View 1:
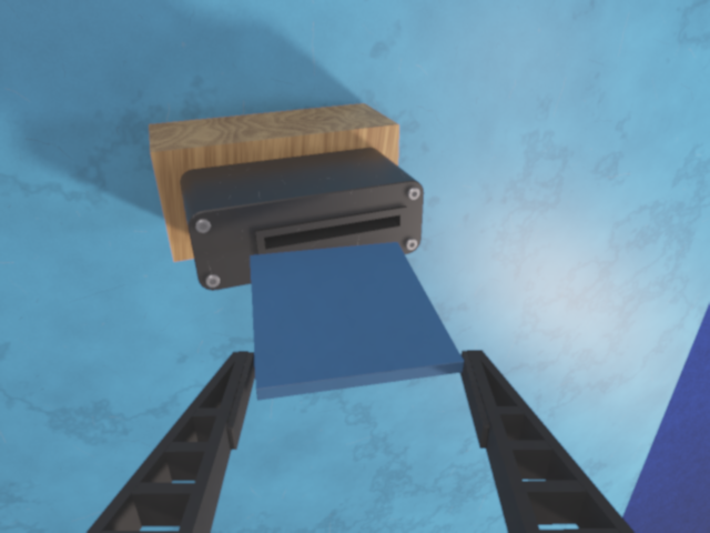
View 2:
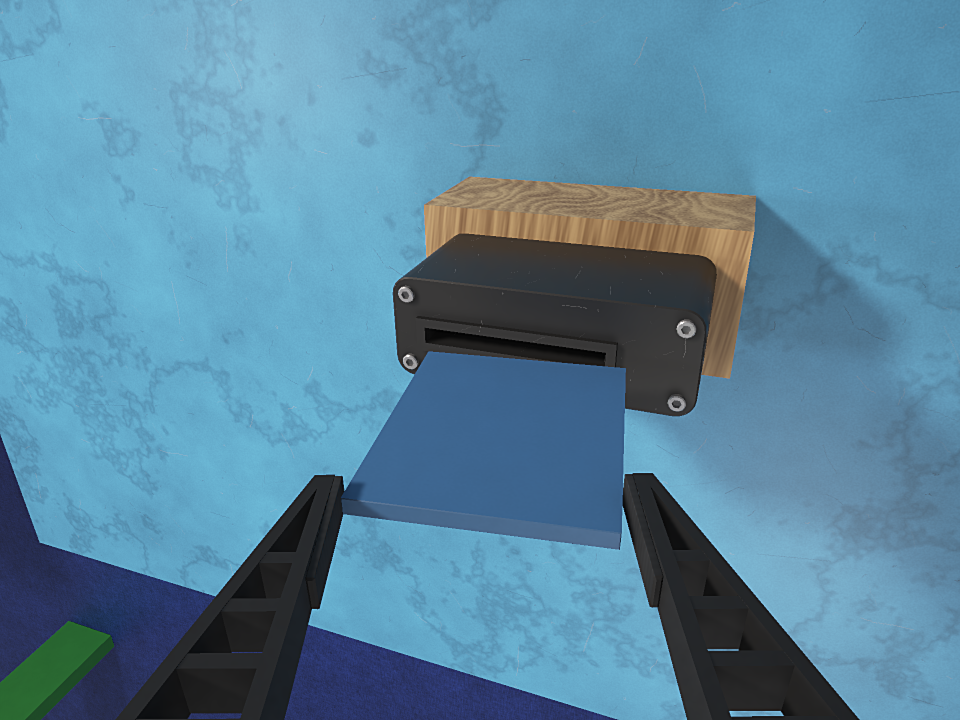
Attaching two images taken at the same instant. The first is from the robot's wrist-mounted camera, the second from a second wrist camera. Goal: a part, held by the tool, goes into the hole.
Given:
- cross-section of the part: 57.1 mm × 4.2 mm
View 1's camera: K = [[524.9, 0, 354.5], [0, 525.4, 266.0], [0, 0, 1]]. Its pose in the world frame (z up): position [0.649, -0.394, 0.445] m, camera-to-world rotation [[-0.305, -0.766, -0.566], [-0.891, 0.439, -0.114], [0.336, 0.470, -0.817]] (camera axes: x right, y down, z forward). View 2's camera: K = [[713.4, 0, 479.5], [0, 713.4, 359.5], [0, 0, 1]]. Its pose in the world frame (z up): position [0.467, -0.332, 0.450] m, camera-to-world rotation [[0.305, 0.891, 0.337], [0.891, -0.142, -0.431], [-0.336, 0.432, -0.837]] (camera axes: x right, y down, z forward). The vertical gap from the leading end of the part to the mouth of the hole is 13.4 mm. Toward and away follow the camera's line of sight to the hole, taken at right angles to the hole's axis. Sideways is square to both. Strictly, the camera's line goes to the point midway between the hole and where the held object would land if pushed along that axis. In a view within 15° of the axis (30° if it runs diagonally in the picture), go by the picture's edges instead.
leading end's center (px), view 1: x=325, y=253
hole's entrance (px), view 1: x=335, y=231
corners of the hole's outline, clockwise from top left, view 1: x=263, y=237, x=400, y=214, x=400, y=226, x=265, y=249
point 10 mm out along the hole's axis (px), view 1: x=342, y=242
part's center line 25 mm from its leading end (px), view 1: x=335, y=288
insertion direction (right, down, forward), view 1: [-0.34, -0.47, 0.82]
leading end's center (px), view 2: x=524, y=365
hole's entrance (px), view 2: x=511, y=347
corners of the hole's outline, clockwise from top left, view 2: x=424, y=327, x=605, y=352, x=604, y=368, x=425, y=342
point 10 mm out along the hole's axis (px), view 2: x=501, y=361
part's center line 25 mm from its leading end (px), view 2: x=511, y=408
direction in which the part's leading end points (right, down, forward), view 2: [0.19, -0.43, 0.88]
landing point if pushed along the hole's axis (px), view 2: x=537, y=346
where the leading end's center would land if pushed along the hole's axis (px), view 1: x=316, y=238
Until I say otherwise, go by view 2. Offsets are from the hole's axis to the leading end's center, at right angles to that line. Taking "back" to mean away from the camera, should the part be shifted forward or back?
back
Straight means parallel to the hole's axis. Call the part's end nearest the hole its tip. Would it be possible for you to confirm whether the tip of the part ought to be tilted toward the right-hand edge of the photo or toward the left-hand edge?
It ought to be tilted toward the right-hand edge.
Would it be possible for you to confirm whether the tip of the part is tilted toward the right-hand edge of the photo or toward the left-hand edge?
It is tilted toward the left-hand edge.
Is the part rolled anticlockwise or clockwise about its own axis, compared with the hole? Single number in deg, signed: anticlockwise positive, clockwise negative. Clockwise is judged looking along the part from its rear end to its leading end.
-1
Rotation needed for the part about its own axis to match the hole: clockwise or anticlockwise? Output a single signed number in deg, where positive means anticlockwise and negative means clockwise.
1
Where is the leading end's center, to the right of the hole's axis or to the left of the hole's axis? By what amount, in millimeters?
6.3 mm right
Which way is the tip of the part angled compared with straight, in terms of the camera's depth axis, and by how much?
Away from the camera, 5°
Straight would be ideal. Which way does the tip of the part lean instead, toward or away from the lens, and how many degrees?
Away from the lens, 5°
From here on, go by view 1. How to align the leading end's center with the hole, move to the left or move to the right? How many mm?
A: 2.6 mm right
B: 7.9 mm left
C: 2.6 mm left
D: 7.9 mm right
D
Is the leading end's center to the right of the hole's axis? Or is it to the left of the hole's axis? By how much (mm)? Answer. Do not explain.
7.9 mm left
